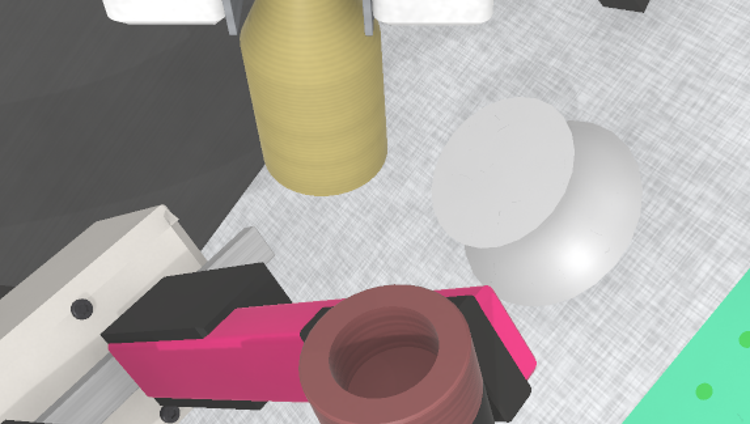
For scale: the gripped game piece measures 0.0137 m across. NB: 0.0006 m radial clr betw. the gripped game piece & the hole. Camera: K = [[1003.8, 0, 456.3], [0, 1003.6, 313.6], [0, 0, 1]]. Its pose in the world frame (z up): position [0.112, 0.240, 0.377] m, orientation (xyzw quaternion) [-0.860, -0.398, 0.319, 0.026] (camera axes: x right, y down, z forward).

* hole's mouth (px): (383, 350)
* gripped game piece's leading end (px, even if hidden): (326, 152)
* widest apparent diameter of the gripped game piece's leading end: 115 px
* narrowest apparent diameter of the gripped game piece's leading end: 83 px
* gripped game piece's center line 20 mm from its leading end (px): (306, 5)
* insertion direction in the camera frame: [0.17, 0.61, 0.77]
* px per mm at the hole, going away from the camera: 5.9
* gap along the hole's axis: 30.8 mm
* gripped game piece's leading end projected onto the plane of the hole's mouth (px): (388, 320)
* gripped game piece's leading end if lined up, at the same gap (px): (318, 185)
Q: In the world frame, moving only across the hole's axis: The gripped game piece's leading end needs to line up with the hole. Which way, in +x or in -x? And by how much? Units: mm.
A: +x, 4.2 mm
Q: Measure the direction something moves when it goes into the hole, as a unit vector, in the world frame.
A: [0.05, -0.46, -0.89]
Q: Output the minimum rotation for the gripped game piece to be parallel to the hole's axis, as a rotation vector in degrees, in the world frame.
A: [8, -7, 4]
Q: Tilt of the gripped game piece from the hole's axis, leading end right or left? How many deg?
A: left, 8.9°
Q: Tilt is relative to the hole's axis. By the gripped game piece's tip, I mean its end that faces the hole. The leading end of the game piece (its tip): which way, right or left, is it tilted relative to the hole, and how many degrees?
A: Left, 8.9°
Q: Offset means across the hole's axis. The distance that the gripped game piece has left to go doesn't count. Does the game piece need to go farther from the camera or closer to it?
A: Closer to the camera, by 4.6 mm.
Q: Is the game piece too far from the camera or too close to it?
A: Too far from the camera, by 4.6 mm.
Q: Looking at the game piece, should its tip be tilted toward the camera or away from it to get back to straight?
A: toward
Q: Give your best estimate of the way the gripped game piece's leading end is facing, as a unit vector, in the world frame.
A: [-0.09, -0.57, -0.82]
